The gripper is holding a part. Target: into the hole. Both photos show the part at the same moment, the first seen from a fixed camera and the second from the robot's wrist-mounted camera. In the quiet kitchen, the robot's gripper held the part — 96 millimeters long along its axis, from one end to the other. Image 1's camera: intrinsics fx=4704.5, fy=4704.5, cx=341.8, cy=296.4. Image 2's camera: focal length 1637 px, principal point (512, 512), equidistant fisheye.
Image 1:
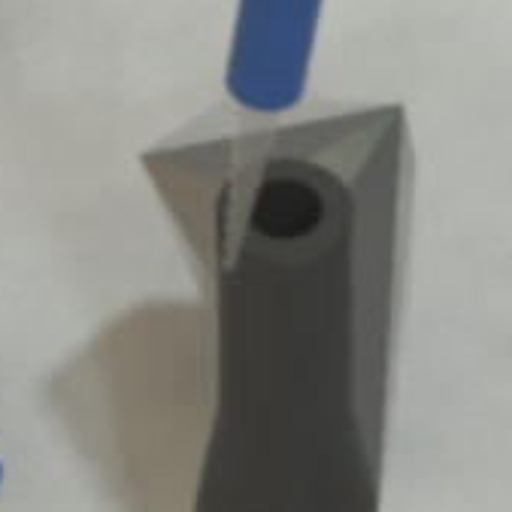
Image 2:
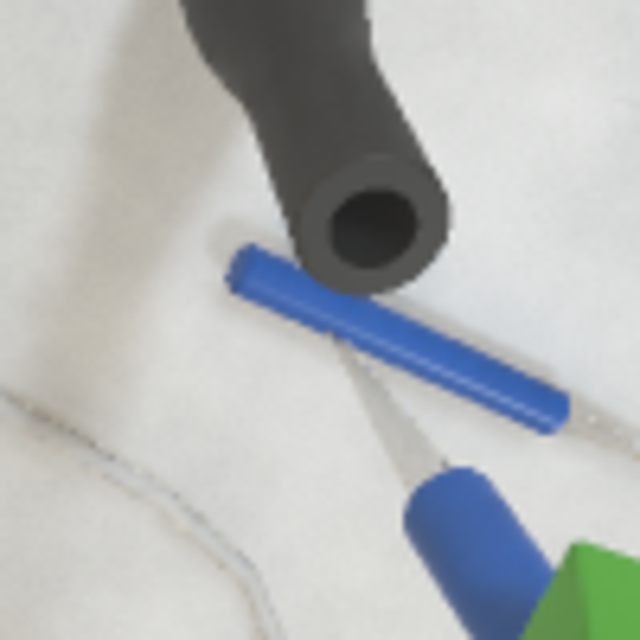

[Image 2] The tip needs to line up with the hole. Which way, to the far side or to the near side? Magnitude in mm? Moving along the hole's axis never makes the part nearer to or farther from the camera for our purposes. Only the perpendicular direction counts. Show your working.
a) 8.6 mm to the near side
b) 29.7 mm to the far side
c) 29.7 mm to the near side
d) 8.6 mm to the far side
Image 2: tip at (332, 334), hole at (373, 228)
Image 1: tip at (228, 267), hole at (284, 208)
Let g be the gap along the axis, d the offset away from image 2's camera, and s the offset to the right in image 2
s ≈ -7.4 mm
In image 2 it looks 7.8 mm out along the axis: 0.52 g + 0.85 d + 0.04 s = 7.8
In image 1 it looks -6.4 mm out along the axis: 0.64 g - 0.76 d + 0.11 s = -6.4
Solving: g = 1.5 mm, d = 8.6 mm
=> a
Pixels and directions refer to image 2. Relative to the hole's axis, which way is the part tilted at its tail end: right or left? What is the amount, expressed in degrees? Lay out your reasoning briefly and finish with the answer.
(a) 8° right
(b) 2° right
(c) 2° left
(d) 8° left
Tip at (332, 334)
30 mm back along its center line: (446, 505)
If it were straight, that would be at (401, 525)
The difference has a component of 48.9 px right
At about 12.0 px/mm, that's 48.9 / 12.0 = 4.1 mm
Its tail end leans asin(4.1 / 30) = 8° that way, so its tip points left
=> a
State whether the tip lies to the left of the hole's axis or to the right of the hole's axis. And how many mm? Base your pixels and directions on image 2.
Left, 7.4 mm
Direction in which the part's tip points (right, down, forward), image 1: [-0.14, 0.63, 0.77]
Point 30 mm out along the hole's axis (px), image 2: (451, 405)
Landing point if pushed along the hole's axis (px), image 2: (329, 326)
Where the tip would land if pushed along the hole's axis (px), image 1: (229, 276)
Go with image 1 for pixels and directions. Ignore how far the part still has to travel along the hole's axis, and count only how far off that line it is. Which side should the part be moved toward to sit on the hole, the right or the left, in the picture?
right
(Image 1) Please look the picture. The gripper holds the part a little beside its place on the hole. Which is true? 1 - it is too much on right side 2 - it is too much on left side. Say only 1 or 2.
2
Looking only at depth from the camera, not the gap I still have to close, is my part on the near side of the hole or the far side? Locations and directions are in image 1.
It's on the near side.
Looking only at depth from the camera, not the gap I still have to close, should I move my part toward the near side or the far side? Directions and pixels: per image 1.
Toward the far side.
